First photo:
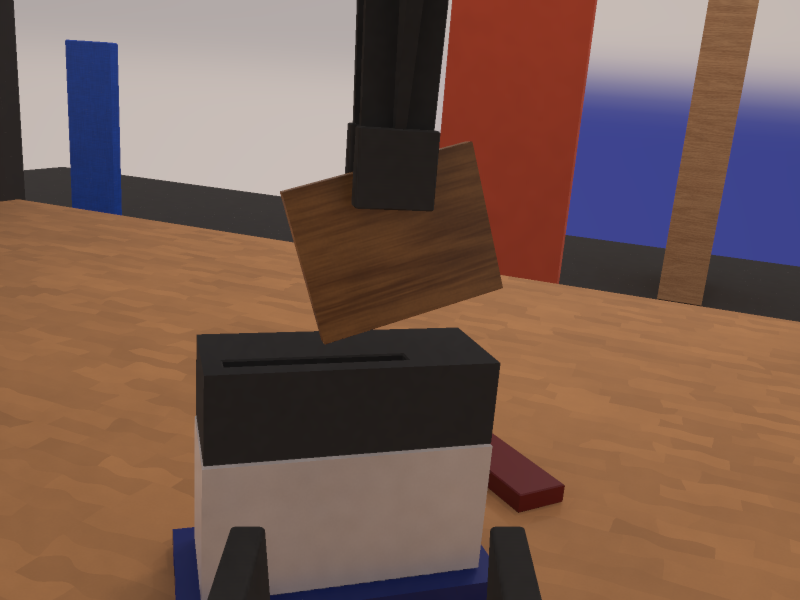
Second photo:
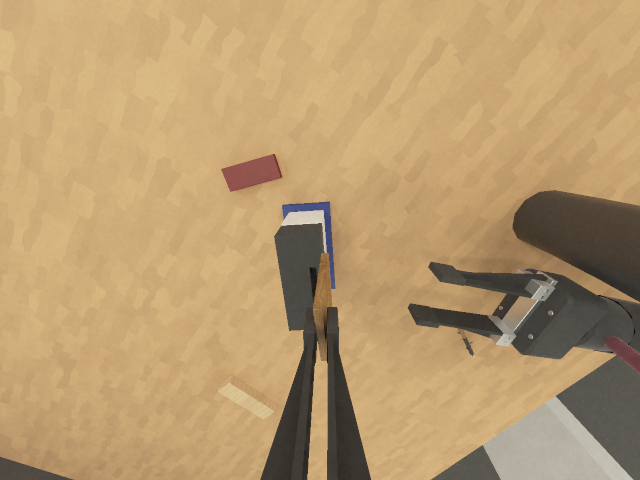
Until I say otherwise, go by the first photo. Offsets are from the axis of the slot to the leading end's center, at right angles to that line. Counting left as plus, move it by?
32.8 mm
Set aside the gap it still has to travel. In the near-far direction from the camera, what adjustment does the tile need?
Move it farther from the camera.
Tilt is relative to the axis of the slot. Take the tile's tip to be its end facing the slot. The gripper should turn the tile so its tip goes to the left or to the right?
So the tip goes to the left.
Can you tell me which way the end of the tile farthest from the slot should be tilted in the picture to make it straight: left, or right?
Right
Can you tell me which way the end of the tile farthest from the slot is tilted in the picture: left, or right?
Left
